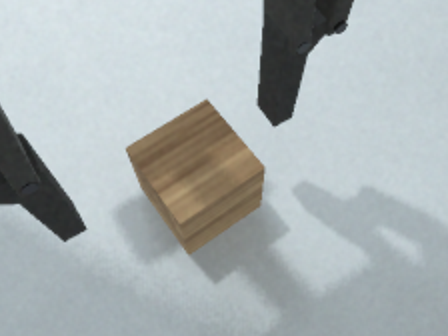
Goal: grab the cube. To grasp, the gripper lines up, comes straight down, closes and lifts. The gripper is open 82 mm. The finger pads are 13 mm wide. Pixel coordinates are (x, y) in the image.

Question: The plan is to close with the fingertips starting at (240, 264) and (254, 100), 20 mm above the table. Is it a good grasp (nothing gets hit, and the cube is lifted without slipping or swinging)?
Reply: No
